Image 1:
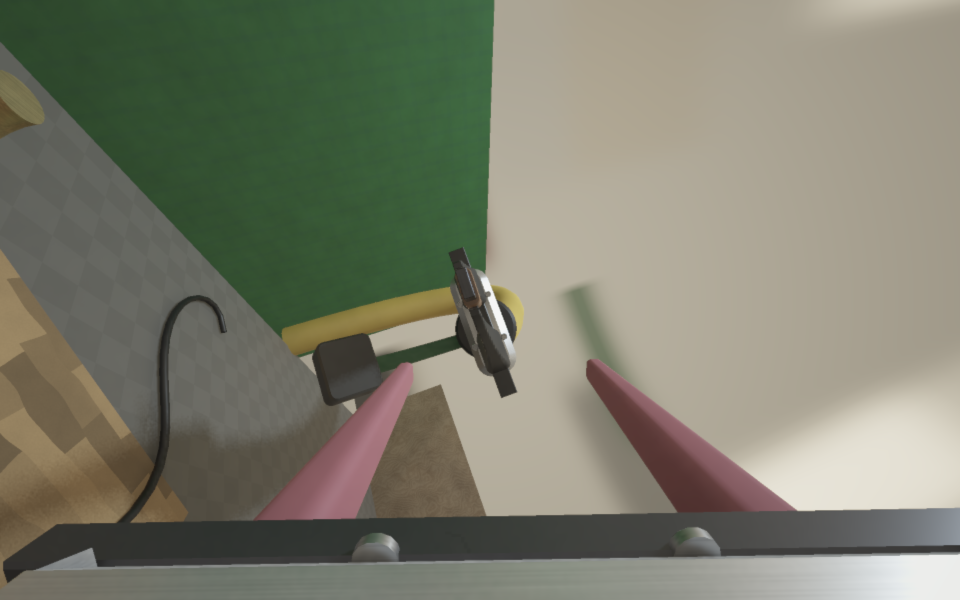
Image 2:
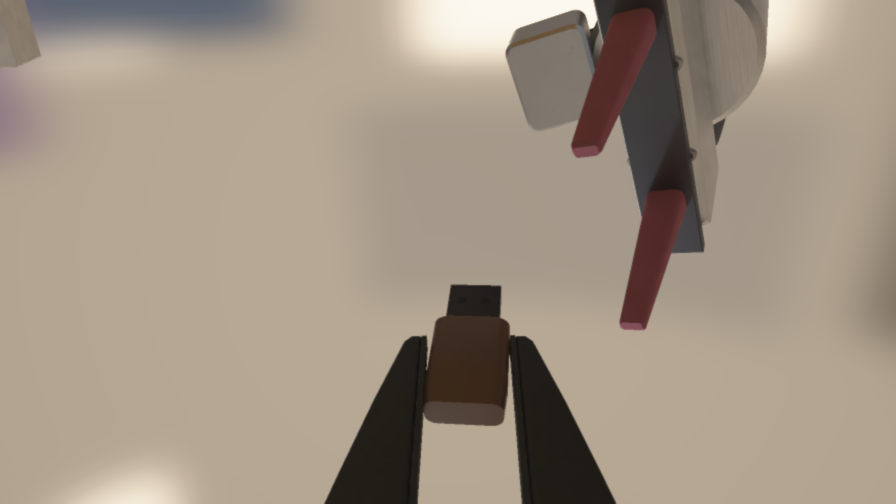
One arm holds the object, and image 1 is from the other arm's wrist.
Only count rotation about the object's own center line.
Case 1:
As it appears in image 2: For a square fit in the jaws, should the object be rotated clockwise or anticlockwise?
clockwise
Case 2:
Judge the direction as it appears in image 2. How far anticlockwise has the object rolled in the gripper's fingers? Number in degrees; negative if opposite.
2
